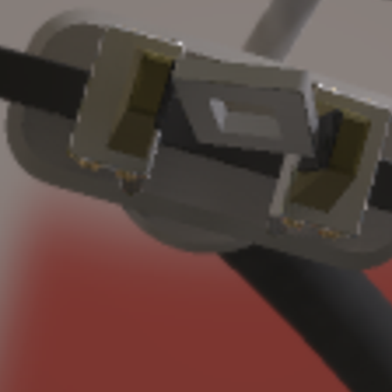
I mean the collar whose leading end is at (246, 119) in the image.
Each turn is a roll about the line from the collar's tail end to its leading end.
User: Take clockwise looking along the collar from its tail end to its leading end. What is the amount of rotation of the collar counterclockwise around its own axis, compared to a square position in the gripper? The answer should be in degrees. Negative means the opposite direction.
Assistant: -21

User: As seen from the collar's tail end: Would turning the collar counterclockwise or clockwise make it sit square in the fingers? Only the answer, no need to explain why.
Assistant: counterclockwise

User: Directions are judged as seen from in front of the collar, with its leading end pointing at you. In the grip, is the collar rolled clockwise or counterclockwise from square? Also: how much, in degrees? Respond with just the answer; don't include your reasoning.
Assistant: counterclockwise, 21 degrees

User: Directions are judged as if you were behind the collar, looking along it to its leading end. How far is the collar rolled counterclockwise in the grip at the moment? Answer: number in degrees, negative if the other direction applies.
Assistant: -21
